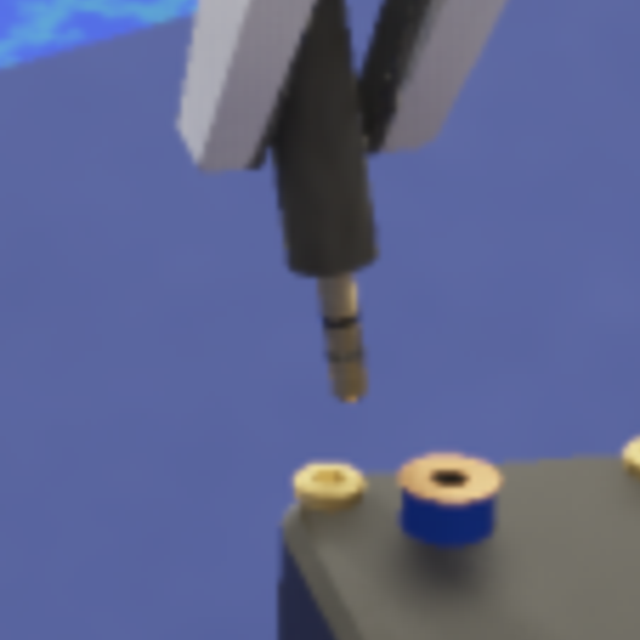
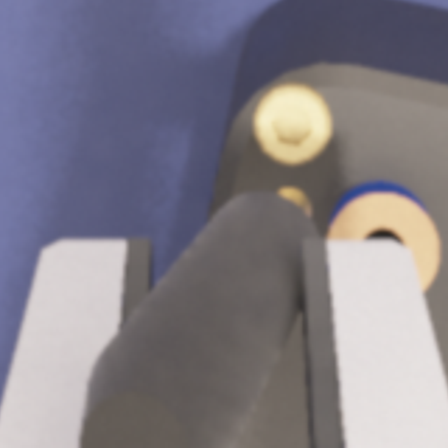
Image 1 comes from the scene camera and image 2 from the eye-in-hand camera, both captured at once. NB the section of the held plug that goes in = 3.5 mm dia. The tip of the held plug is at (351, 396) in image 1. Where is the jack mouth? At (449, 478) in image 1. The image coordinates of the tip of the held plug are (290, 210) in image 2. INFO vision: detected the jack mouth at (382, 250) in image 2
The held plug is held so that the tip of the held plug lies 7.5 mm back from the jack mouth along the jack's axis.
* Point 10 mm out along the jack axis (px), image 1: (454, 381)
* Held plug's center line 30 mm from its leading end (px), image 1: (310, 96)
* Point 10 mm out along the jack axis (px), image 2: (389, 292)
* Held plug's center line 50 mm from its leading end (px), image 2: (153, 421)
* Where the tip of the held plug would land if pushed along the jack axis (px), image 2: (291, 183)
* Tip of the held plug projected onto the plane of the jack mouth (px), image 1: (348, 468)
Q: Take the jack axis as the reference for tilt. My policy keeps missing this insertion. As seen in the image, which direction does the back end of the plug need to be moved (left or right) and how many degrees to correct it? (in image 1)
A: Right, 9 degrees
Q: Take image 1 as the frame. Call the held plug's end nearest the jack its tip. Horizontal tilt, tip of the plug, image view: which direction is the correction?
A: Left
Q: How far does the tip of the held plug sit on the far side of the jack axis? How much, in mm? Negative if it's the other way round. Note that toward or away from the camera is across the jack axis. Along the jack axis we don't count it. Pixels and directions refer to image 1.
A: 1
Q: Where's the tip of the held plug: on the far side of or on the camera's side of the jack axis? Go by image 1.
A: Far side
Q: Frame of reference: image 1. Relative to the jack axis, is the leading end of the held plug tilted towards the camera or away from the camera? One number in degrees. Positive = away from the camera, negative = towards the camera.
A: -1
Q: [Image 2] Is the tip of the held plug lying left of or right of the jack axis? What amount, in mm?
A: Left, 7 mm
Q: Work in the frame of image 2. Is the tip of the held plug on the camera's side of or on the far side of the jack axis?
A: Camera's side
